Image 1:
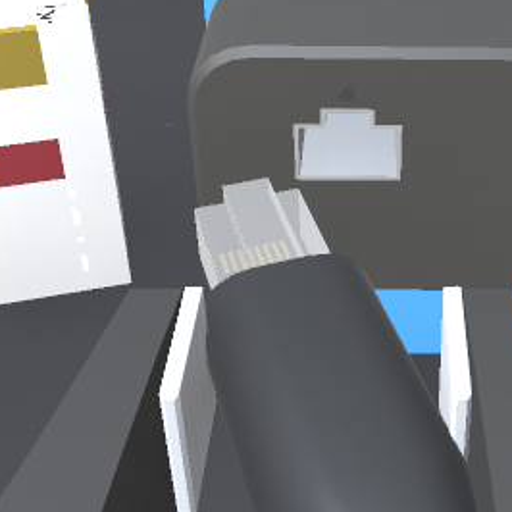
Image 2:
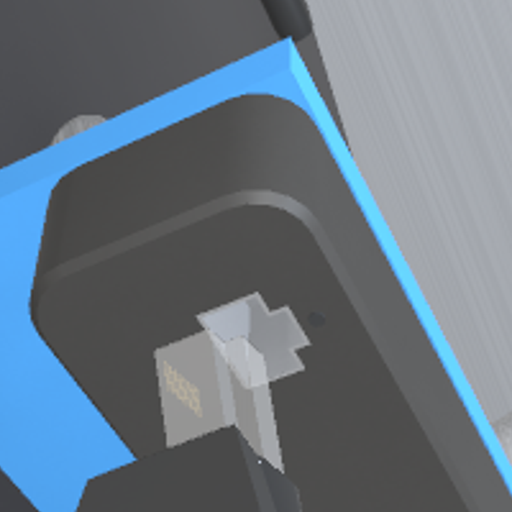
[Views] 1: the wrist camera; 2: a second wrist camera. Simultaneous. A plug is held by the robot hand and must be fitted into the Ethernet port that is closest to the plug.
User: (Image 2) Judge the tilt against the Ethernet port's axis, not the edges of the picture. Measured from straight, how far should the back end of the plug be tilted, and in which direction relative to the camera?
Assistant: 17.0°, toward the camera
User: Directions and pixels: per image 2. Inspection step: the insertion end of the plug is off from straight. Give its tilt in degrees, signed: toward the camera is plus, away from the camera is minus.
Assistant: 17.0°
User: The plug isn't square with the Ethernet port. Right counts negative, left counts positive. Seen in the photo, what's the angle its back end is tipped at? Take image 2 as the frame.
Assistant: -9.6°
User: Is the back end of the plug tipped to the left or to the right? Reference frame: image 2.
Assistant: right
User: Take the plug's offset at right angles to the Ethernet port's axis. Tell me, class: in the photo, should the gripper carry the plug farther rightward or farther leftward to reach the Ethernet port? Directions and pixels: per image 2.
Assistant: It should carry it farther rightward.
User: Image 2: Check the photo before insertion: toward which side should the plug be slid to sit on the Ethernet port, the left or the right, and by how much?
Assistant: The right, 4.9 mm
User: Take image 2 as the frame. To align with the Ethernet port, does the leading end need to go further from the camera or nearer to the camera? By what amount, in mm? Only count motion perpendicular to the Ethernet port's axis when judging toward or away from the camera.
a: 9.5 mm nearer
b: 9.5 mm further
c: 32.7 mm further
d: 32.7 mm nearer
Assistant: b
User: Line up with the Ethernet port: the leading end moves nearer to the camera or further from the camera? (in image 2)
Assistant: Further
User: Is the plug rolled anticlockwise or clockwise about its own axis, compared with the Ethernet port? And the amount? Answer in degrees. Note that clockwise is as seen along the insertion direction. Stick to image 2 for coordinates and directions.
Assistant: Anticlockwise, 0.7°
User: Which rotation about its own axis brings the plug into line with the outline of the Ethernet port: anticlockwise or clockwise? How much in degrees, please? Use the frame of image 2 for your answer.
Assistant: Clockwise, 0.7°
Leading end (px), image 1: (248, 221)
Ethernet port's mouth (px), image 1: (347, 152)
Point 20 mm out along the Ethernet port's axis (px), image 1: (343, 255)
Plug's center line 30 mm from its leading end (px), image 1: (327, 411)
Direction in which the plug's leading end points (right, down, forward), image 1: [-0.33, -0.52, 0.78]
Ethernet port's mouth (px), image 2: (251, 342)
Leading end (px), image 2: (207, 361)
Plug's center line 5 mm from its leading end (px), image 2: (213, 401)
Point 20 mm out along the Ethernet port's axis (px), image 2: (249, 462)
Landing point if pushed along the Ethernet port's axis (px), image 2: (211, 277)
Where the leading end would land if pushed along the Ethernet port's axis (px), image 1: (260, 150)
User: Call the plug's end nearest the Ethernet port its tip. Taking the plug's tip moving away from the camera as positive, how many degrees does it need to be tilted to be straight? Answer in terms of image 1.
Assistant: -3.0°
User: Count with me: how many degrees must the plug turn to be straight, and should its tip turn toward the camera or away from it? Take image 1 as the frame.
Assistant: 3.0 degrees, toward the camera.
